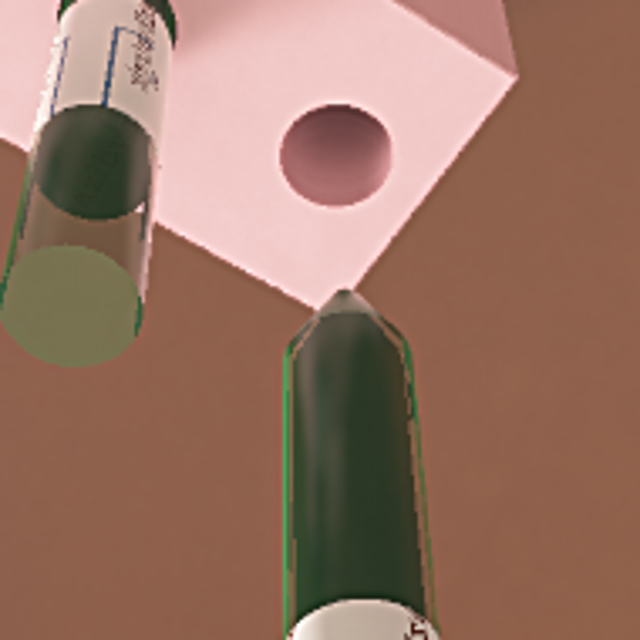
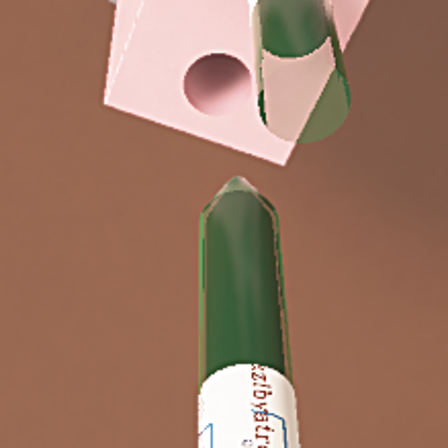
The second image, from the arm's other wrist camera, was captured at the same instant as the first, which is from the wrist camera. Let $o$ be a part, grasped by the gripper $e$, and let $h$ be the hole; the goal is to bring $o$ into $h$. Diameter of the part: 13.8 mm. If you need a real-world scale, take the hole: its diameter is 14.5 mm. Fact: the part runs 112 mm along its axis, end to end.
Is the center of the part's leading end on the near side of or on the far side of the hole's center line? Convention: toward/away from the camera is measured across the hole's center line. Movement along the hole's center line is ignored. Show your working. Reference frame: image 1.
Image 1: tip at (344, 301), hole at (336, 156)
Image 2: tip at (237, 184), hole at (217, 85)
Let g be the gap along the axis, d the offset away from image 1's camera, and s the offset to the right in image 1
s ≈ 0.2 mm
In image 1 it looks 15.6 mm out along the axis: 0.48 g + 0.88 d = 15.6
In image 2 it looks 3.0 mm across the axis (right is positive): -0.98 d + 0.22 s = 3.0
Solving: g = 38.0 mm, d = -3.0 mm
=> Near side
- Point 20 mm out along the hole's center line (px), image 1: (340, 238)
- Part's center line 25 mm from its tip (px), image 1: (351, 440)
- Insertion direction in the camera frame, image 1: [-0.01, -0.66, 0.75]
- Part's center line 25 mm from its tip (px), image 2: (241, 268)
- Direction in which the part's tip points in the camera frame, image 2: [0.00, -0.66, 0.75]
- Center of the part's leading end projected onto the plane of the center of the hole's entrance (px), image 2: (232, 82)
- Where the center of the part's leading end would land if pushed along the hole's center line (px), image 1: (337, 134)
